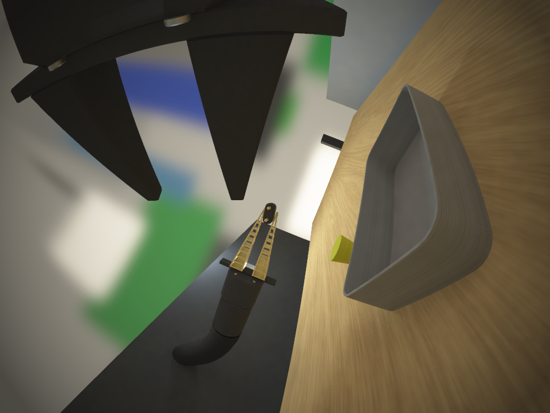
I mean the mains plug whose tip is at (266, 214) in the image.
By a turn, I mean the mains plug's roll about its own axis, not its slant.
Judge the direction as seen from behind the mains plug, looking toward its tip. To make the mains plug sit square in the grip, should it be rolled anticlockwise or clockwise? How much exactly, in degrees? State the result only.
anticlockwise, 9 degrees
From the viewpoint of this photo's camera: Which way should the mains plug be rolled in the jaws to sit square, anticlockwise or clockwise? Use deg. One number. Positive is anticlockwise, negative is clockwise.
-9
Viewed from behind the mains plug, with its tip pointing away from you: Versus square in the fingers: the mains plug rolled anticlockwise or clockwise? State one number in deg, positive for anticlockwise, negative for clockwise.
-9
